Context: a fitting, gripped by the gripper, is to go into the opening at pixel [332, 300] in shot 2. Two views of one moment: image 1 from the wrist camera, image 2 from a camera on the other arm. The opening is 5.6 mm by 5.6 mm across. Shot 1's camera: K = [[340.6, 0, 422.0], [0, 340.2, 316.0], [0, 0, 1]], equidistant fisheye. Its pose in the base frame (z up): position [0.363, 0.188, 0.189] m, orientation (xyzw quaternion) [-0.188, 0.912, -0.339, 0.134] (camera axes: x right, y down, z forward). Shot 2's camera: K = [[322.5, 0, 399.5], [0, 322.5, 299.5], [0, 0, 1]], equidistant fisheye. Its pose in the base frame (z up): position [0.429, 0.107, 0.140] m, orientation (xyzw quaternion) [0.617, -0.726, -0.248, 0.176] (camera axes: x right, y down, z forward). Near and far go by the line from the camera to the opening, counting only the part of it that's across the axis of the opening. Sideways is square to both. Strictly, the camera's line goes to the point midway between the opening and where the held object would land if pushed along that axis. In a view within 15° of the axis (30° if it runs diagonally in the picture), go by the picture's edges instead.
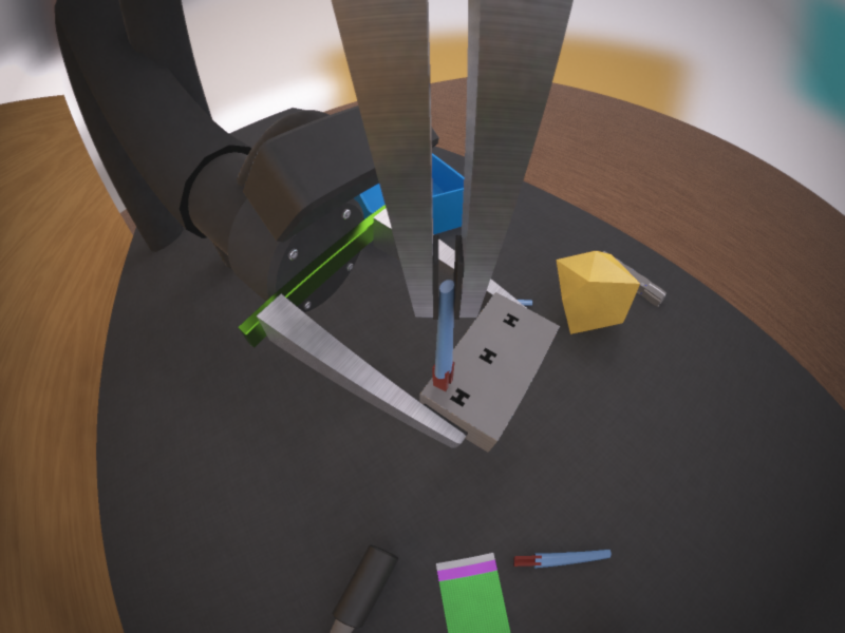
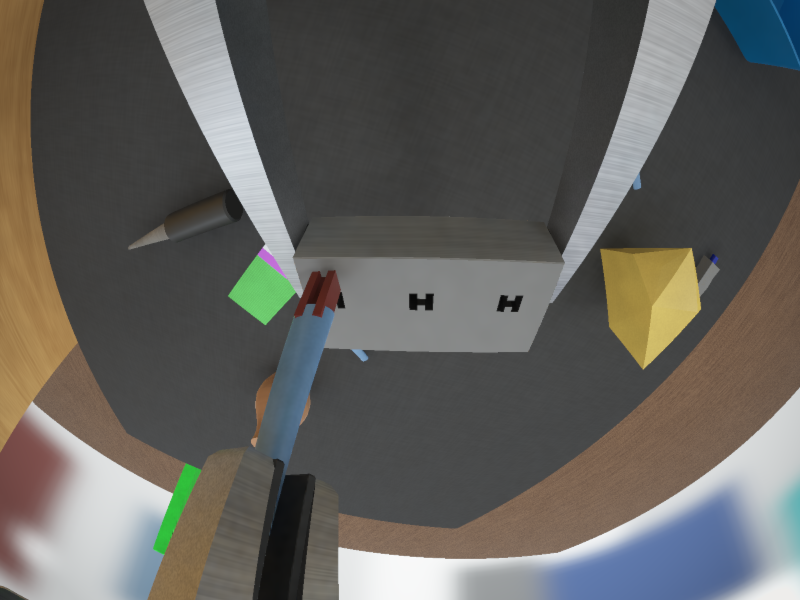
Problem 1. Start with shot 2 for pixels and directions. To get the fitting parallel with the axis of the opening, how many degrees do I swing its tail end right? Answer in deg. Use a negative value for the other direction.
1
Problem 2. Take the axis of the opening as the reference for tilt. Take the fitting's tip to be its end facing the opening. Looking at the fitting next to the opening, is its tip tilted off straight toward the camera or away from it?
Its tip is tilted off away from the camera.
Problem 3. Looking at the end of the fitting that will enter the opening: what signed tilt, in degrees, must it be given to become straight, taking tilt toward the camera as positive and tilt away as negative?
3°
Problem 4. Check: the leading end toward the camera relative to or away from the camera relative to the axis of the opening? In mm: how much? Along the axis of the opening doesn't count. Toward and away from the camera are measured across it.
toward, 7.6 mm
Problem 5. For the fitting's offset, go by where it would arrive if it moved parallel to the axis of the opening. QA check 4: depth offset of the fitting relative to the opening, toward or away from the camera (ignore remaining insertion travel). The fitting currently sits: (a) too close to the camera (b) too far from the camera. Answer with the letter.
a
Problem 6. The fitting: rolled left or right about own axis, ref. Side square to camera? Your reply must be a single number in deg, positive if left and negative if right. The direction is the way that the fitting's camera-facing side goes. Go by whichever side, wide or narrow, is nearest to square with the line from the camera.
30
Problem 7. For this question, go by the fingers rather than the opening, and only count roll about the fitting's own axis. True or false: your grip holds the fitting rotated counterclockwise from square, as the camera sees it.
False
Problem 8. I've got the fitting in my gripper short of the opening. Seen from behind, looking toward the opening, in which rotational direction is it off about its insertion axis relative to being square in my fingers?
Clockwise
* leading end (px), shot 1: (442, 383)
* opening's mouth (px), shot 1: (460, 397)
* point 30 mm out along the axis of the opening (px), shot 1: (472, 357)
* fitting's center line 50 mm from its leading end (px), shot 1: (446, 290)
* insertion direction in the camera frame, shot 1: [-0.02, 0.59, 0.81]
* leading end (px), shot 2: (326, 280)
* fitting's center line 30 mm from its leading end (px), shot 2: (287, 399)
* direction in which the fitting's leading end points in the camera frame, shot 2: [0.06, -0.67, 0.74]
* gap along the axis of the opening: 1.7 mm
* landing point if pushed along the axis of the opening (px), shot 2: (328, 275)
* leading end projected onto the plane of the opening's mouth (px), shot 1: (442, 385)
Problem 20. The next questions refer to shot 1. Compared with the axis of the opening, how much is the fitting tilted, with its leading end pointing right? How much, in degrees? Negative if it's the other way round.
3
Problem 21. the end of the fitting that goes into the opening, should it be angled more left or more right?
left
